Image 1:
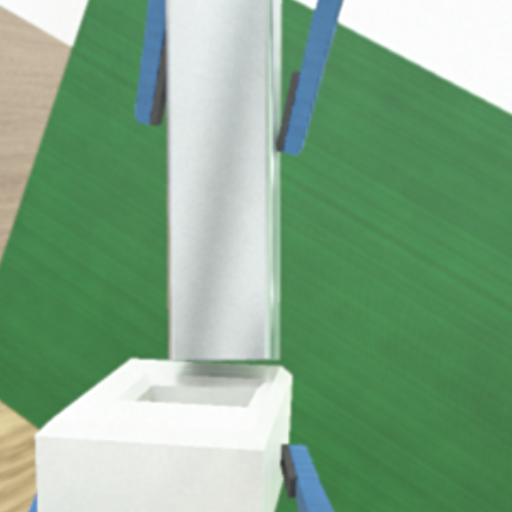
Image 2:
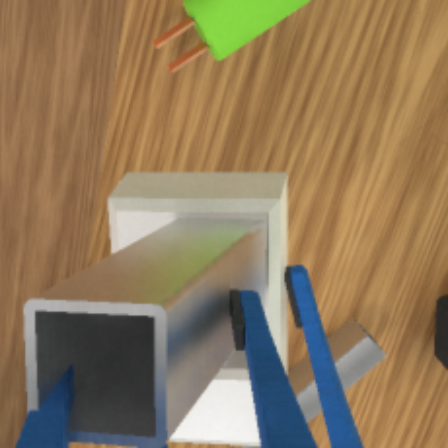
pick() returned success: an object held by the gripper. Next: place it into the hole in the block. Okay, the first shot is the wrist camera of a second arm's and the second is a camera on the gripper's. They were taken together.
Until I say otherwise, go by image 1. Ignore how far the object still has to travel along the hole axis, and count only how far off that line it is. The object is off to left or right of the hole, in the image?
Right

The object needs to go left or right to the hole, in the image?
Left

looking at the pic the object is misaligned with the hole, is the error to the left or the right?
to the right

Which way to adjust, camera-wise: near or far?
Near.

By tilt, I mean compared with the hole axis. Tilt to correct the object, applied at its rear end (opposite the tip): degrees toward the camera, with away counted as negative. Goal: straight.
11°

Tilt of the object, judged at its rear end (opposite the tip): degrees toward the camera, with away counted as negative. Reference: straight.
-11°

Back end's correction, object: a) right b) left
a

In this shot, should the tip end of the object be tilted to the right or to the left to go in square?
It should be tilted to the left.

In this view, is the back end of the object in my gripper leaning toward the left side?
Yes
